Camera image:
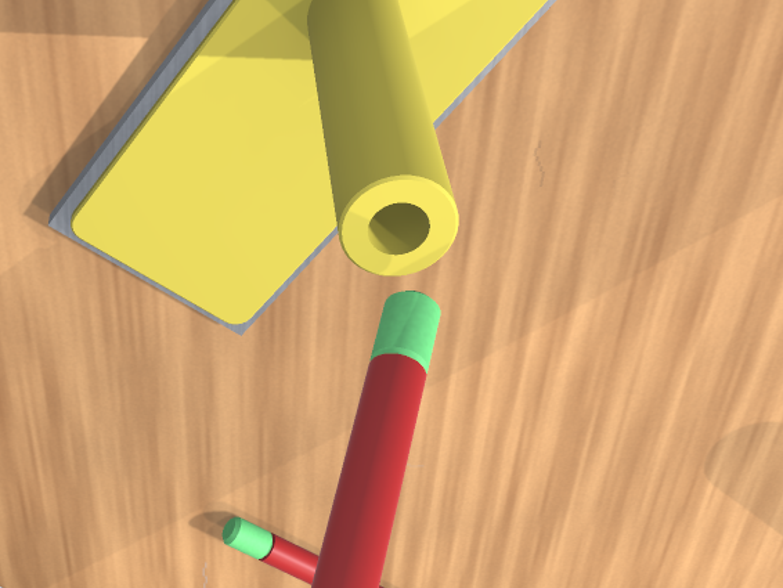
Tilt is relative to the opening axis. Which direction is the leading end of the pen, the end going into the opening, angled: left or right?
right
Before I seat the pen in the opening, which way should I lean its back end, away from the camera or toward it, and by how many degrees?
Toward the camera, by 9.6 degrees.
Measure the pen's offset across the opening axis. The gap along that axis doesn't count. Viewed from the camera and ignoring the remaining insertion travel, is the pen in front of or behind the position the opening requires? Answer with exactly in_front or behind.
behind
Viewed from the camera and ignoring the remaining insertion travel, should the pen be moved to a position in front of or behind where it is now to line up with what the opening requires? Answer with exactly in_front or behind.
in_front
